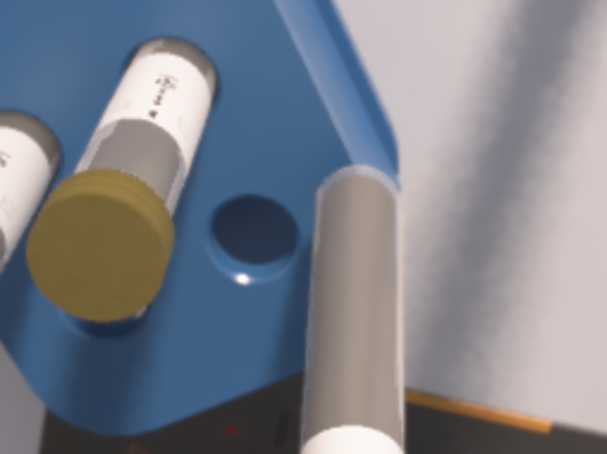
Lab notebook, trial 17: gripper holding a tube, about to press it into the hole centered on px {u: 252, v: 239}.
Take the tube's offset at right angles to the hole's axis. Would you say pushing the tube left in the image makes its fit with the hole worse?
No

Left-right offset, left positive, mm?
-11.2 mm

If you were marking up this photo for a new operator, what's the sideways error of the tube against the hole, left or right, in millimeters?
Right, 11.2 mm

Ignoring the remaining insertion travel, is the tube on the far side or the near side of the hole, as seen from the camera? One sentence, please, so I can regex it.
It is on the near side.

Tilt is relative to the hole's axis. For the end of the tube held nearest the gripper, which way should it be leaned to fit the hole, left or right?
left

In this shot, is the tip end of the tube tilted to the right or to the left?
It's tilted to the left.

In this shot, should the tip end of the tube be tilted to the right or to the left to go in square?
It should be tilted to the right.

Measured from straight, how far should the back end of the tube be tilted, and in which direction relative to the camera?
14°, toward the camera
